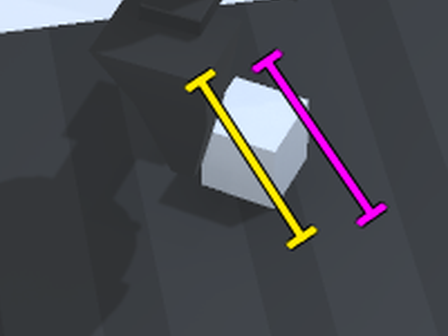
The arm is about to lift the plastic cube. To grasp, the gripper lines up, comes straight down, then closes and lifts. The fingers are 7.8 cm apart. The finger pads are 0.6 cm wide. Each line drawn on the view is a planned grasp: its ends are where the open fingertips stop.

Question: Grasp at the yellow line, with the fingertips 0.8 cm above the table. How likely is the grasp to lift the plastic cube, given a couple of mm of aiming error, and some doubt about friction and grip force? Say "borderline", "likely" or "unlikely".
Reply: likely
